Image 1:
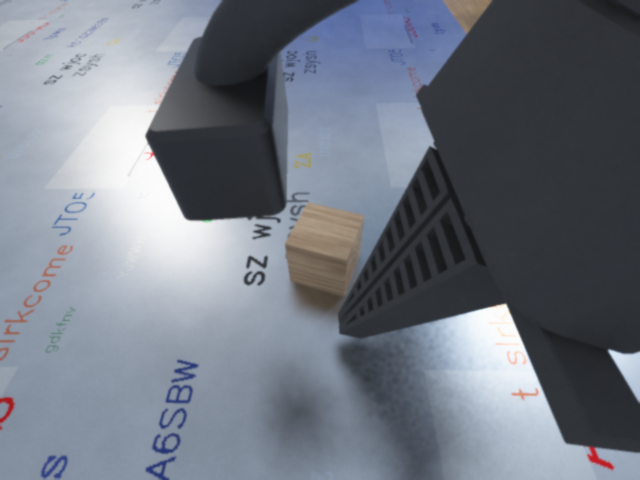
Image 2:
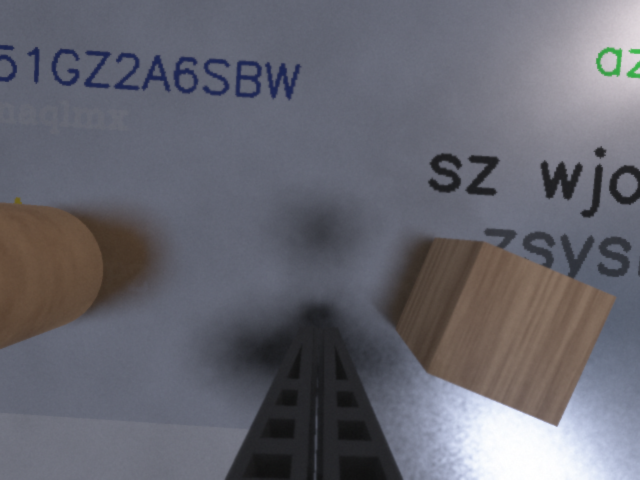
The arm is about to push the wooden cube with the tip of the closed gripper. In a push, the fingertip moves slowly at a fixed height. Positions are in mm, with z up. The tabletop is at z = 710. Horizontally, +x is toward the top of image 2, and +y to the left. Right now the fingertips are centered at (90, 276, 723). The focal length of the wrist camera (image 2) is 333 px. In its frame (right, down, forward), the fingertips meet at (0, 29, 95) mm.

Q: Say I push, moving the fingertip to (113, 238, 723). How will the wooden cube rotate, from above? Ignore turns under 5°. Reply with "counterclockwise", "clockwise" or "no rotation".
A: clockwise

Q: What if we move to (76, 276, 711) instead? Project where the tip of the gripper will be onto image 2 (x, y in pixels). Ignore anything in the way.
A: (318, 371)

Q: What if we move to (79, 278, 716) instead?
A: (310, 369)

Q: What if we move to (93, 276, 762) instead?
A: (316, 399)
